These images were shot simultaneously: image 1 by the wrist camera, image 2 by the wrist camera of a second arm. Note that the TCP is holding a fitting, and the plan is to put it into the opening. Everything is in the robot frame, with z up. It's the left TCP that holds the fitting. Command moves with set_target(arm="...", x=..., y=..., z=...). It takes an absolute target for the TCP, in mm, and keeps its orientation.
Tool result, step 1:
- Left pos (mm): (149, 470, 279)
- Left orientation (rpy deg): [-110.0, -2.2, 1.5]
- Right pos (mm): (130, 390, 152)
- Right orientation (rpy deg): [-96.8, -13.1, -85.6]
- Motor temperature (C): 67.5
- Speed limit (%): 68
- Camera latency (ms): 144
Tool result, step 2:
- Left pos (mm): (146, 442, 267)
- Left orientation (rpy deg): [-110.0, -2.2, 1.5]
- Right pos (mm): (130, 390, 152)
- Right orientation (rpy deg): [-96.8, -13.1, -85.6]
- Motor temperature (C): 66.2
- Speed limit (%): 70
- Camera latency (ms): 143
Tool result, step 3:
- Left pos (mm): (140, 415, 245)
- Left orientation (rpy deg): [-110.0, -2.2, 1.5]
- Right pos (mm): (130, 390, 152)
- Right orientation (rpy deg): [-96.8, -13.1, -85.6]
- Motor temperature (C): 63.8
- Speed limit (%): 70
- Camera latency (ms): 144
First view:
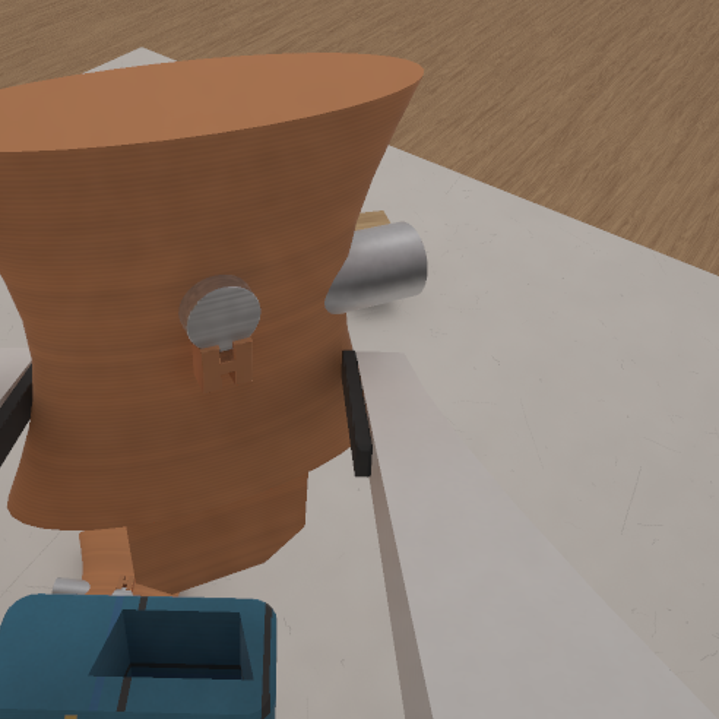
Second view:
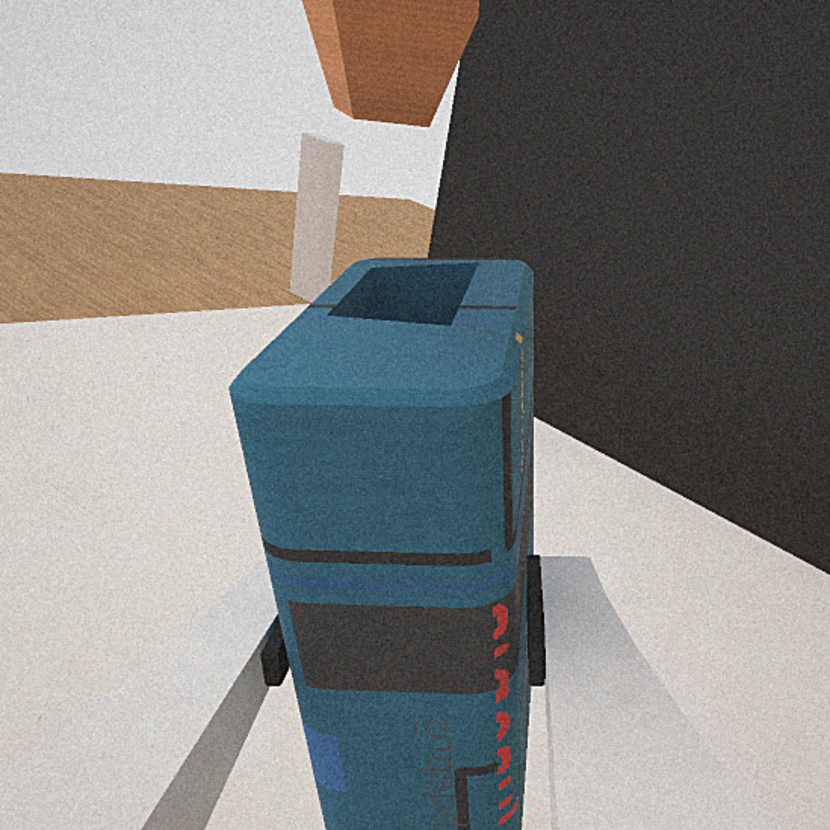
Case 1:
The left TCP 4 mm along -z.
set_target(arm="left", x=140, y=415, z=241)
